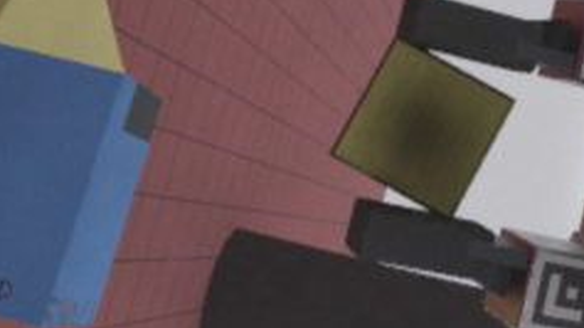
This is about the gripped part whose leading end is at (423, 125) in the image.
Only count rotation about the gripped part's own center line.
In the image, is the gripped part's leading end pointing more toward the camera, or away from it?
toward
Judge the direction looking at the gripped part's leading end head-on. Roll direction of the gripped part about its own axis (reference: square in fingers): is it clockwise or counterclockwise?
clockwise
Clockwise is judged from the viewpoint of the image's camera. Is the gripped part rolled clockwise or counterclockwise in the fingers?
clockwise
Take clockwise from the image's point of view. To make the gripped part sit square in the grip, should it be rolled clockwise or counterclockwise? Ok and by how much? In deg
counterclockwise, 15°
